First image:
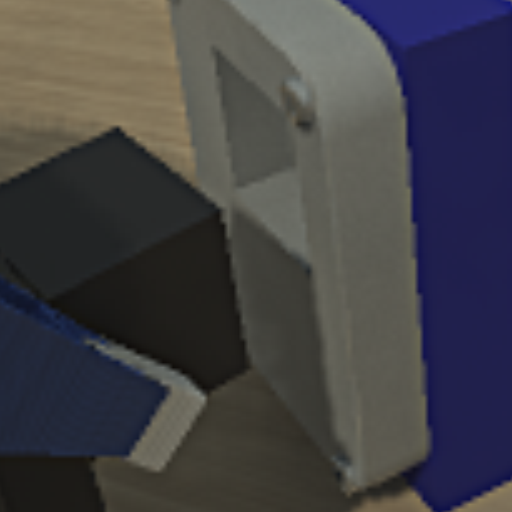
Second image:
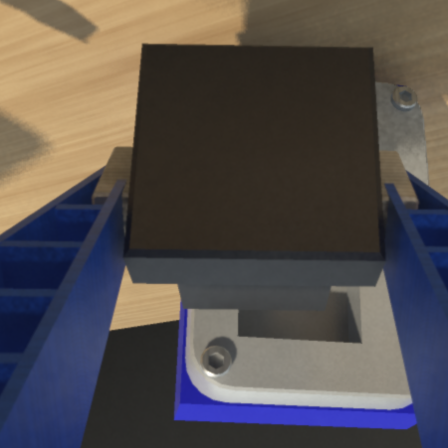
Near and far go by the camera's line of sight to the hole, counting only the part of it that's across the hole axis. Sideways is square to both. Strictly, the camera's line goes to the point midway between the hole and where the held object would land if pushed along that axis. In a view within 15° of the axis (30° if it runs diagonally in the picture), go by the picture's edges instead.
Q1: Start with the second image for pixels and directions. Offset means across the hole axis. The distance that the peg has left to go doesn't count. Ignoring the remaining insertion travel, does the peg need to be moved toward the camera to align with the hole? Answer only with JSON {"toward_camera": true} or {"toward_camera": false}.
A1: {"toward_camera": false}
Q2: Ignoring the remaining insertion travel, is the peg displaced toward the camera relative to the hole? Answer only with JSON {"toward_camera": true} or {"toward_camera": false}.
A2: {"toward_camera": true}
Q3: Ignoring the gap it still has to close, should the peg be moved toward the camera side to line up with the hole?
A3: No
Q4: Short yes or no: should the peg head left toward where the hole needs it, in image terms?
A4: No
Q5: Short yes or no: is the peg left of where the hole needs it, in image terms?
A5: Yes
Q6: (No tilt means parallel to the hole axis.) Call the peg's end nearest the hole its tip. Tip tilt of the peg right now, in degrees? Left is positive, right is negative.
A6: -8°
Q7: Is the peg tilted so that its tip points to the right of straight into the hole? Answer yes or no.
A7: yes
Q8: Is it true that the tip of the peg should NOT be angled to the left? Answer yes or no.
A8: no
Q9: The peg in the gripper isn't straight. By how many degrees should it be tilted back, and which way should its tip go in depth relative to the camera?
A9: 4°, tip toward the camera
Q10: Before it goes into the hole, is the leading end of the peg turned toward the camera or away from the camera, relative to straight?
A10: away
